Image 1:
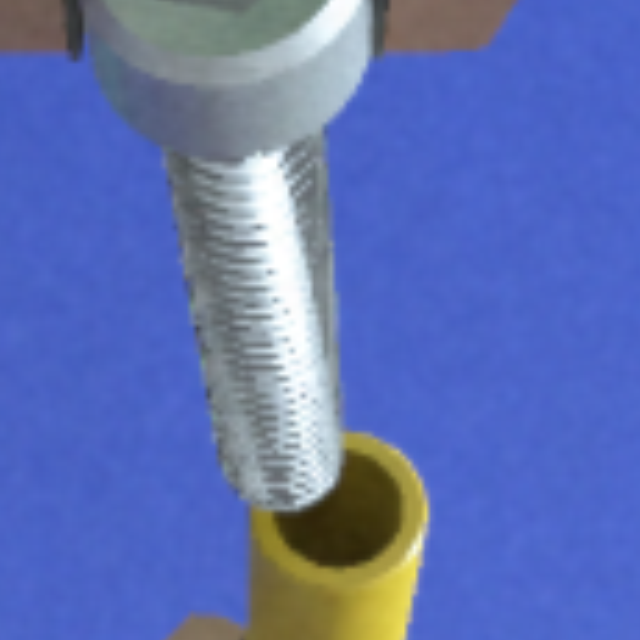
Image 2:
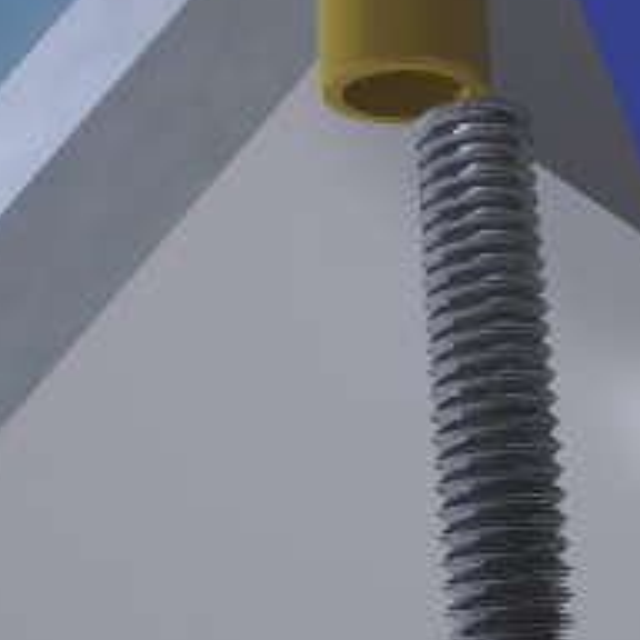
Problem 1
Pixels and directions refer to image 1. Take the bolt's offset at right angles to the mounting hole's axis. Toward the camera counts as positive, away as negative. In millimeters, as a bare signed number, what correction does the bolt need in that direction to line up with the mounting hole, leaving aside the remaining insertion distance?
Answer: 3.2
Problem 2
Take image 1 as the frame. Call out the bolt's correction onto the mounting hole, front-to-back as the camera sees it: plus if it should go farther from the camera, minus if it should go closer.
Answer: -3.2 mm
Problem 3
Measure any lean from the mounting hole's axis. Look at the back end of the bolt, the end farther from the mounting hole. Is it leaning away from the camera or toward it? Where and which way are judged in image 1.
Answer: Toward it
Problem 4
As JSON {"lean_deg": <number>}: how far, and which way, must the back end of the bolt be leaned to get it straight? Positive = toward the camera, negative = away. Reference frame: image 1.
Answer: {"lean_deg": -4}
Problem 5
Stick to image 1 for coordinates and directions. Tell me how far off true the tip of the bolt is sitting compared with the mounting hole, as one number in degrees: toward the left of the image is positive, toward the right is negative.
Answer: -4°
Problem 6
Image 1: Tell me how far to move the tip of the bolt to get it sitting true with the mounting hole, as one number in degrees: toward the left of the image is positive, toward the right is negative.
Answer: 4°
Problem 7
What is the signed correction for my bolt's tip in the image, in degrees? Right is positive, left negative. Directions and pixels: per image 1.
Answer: -4°
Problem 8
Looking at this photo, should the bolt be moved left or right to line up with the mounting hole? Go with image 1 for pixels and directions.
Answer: It should be moved right.
